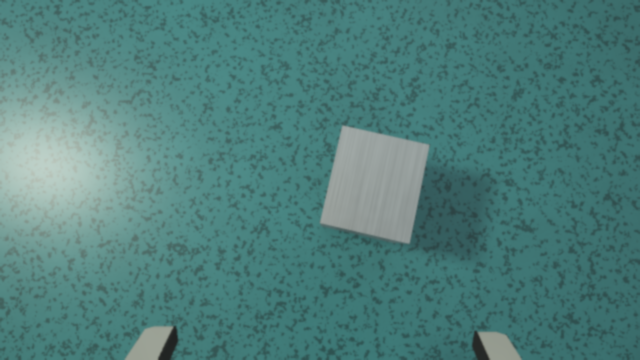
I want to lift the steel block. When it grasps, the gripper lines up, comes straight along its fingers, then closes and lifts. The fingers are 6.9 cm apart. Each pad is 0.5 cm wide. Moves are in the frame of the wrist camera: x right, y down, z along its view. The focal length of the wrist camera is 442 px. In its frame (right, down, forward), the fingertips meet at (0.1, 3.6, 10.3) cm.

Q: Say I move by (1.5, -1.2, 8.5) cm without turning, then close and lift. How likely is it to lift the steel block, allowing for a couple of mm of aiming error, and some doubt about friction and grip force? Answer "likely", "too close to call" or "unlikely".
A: too close to call

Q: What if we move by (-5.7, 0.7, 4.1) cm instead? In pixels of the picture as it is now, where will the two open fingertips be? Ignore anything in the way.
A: (45, 311) and (255, 315)
